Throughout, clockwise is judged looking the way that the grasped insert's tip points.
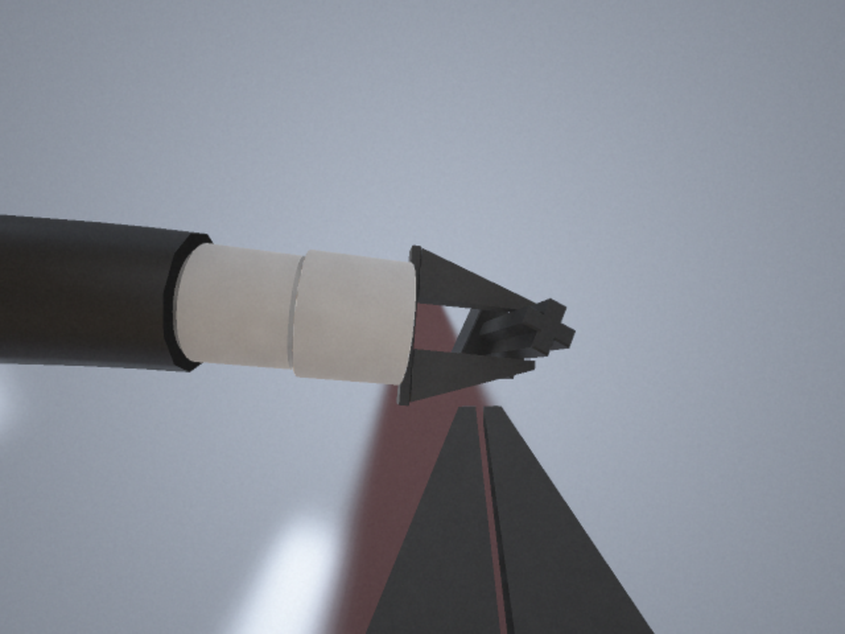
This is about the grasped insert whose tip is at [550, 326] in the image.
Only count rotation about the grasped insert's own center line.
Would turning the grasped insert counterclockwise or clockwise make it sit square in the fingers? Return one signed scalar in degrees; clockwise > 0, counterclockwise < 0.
21.3
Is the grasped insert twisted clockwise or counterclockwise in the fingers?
Counterclockwise
